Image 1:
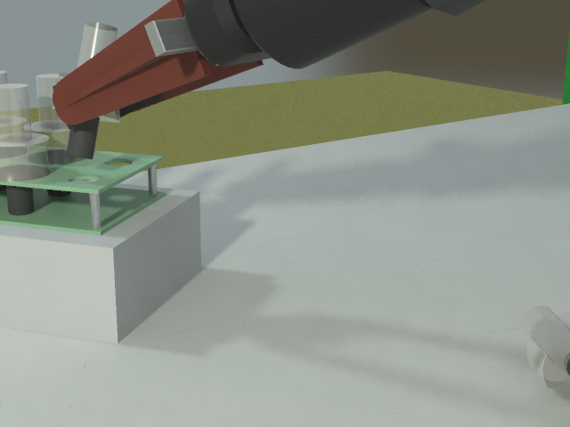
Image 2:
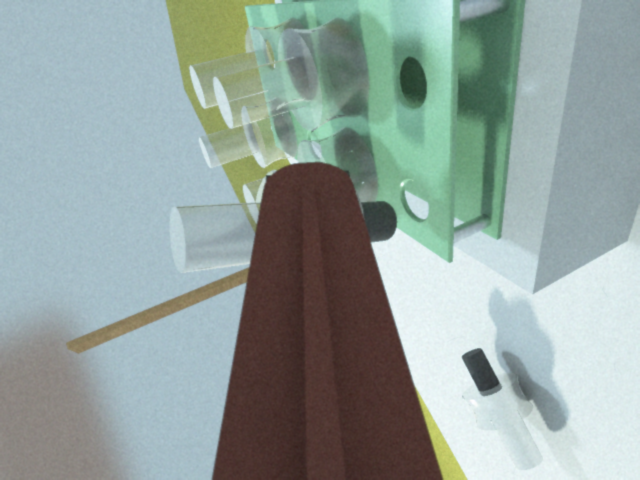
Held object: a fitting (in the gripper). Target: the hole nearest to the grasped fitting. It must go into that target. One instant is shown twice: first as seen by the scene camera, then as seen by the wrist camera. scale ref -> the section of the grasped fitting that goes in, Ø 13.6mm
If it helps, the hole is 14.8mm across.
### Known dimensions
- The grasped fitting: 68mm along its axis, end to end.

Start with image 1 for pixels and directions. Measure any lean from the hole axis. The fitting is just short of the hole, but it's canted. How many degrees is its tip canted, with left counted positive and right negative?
+13°

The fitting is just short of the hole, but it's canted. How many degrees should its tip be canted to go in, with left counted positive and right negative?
-13°

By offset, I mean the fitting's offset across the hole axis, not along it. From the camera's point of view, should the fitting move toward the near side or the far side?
Toward the far side.

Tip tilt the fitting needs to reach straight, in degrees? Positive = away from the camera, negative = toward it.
+15°

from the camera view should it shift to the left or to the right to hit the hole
to the right

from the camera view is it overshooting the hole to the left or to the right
to the left
